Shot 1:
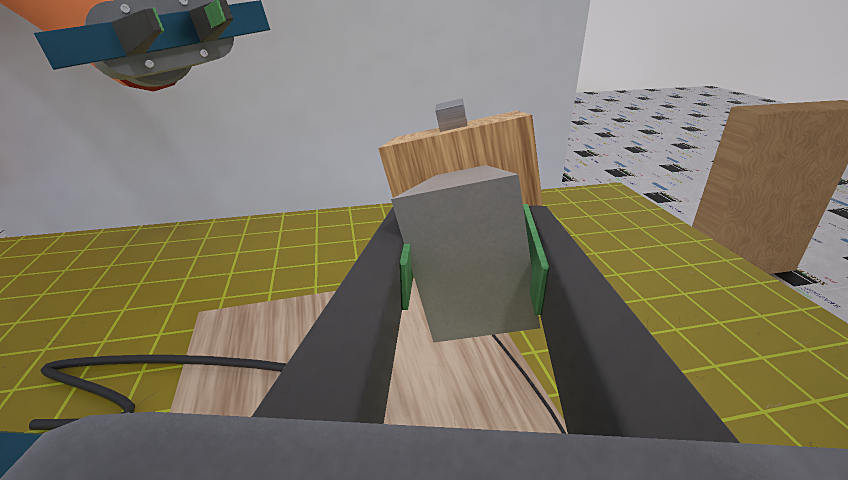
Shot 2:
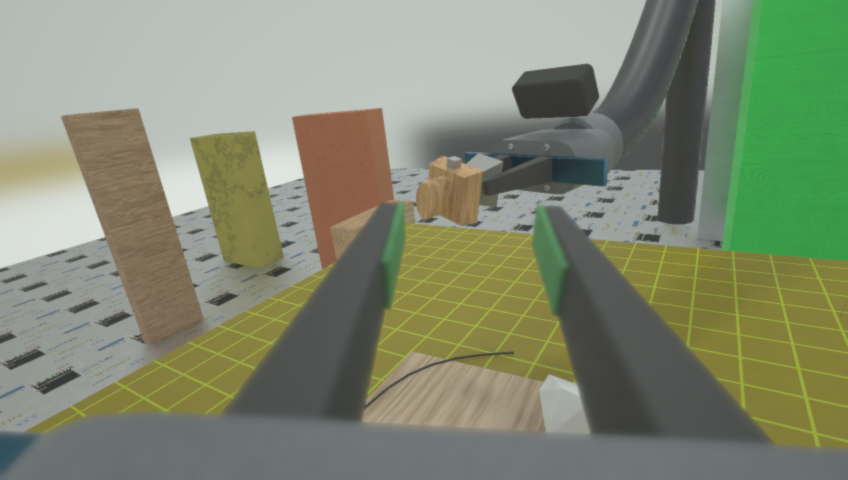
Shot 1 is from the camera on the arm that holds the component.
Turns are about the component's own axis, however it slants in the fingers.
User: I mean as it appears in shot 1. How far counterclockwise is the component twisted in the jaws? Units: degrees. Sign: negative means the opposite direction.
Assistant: 13
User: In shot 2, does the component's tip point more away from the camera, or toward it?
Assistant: Toward
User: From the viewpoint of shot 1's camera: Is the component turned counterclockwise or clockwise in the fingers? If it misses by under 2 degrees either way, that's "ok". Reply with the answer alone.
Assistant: Counterclockwise
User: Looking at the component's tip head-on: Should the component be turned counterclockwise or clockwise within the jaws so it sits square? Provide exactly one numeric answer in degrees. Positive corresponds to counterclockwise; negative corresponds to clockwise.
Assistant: 13
